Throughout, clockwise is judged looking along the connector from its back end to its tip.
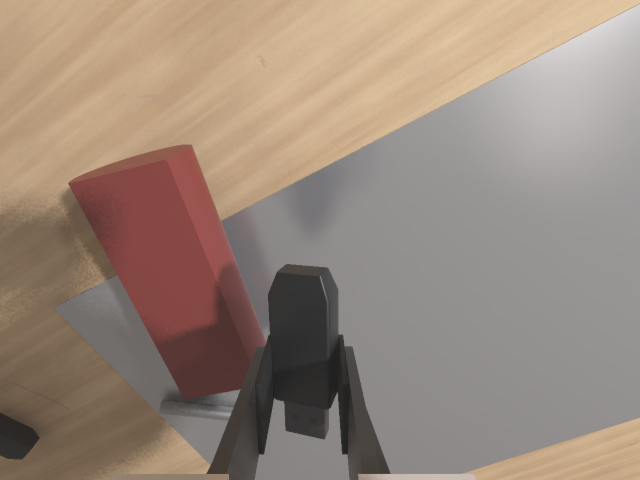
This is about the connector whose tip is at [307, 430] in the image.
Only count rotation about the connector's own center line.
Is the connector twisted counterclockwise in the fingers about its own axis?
No

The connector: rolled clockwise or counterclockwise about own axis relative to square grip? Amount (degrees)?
Clockwise, 17°
